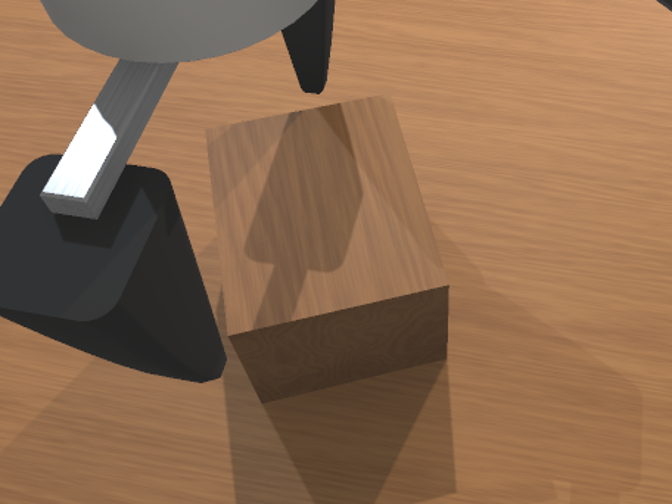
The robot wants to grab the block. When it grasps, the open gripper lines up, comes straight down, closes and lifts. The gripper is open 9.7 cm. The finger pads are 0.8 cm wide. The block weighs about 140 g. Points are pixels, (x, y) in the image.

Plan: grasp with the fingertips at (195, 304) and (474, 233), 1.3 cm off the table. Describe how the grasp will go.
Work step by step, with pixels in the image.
Way in: clear.
The fingers overlap it by 3.7 cm from their tips.
Width at the pads: 6.1 cm
Once gripped, the pads press on it head-on.
Weight: about 140 g
Center of mass: (327, 245), 0.3 cm horizontally from the middle of where it's gripped
The pads can hold that.
Answer: It's held firmly, and lifts cleanly.
